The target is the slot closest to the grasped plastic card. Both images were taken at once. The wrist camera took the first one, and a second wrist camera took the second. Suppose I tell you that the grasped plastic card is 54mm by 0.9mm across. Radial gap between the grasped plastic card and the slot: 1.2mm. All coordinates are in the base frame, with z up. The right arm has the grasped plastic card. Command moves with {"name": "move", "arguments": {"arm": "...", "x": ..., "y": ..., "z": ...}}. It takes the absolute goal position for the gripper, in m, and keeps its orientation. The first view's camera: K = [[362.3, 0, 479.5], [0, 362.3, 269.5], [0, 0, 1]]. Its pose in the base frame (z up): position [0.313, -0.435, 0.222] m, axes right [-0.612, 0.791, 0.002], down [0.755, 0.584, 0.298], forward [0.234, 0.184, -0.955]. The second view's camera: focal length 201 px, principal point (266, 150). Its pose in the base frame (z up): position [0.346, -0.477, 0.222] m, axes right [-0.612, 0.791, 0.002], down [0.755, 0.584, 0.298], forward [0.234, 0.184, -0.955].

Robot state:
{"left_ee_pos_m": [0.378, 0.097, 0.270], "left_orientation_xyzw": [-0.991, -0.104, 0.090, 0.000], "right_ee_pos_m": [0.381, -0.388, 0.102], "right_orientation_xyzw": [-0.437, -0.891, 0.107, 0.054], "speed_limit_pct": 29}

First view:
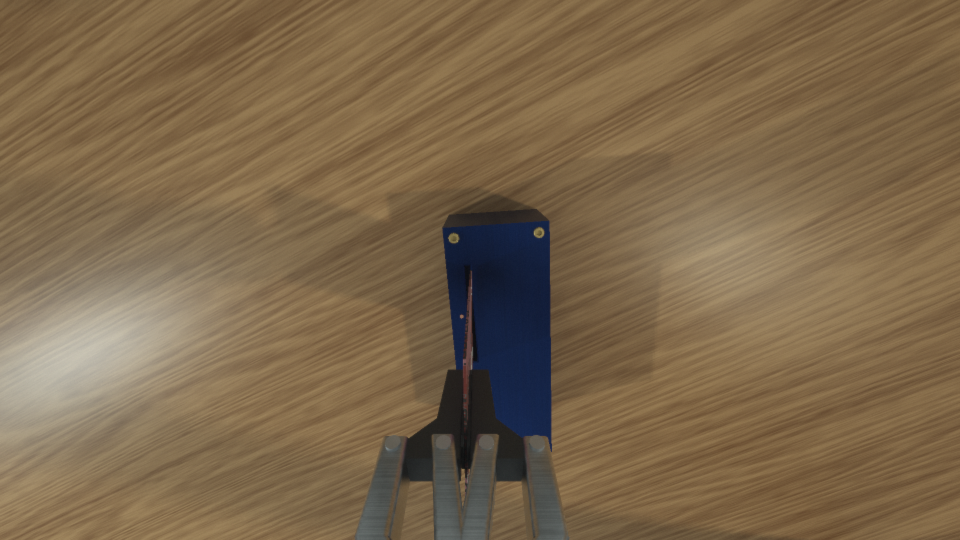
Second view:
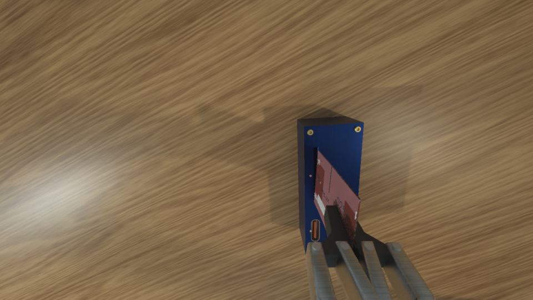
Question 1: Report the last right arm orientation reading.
[-0.437, -0.891, 0.107, 0.054]
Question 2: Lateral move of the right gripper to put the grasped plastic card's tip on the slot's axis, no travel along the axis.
{"name": "move", "arguments": {"arm": "right", "x": 0.381, "y": -0.388, "z": 0.102}}
